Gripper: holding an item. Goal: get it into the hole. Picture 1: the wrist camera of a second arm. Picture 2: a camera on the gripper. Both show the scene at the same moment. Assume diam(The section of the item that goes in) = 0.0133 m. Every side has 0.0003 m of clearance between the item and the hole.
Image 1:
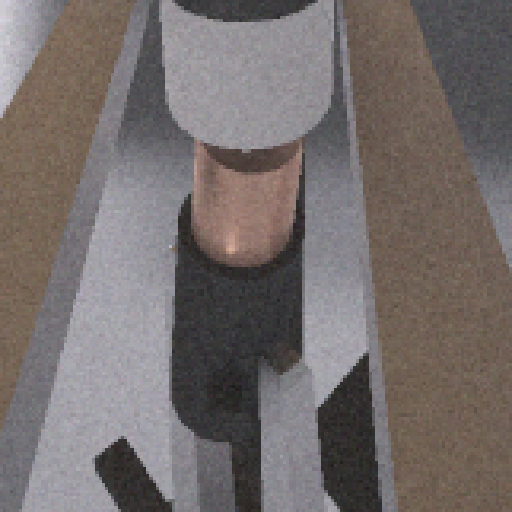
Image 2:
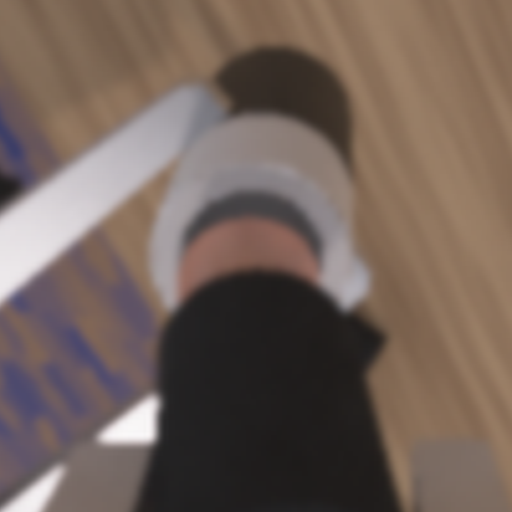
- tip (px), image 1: [251, 131]
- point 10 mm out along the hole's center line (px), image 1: [251, 155]
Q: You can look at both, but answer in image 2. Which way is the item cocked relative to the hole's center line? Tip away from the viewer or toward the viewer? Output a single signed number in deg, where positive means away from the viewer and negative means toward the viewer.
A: 0
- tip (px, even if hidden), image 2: [247, 283]
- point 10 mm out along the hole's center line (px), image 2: [245, 299]
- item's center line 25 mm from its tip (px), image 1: [237, 264]
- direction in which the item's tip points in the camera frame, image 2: [-0.12, -0.37, 0.92]
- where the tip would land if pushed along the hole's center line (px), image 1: [250, 91]
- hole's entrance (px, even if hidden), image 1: [249, 92]
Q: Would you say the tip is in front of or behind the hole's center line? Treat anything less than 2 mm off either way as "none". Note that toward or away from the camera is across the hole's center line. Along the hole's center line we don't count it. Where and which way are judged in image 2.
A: none
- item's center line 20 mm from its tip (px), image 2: [260, 380]
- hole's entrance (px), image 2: [251, 260]
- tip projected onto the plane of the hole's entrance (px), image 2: [252, 259]
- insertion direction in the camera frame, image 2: [-0.01, -0.35, 0.94]
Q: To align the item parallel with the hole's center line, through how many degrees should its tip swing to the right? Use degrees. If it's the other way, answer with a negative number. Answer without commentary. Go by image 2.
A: 7
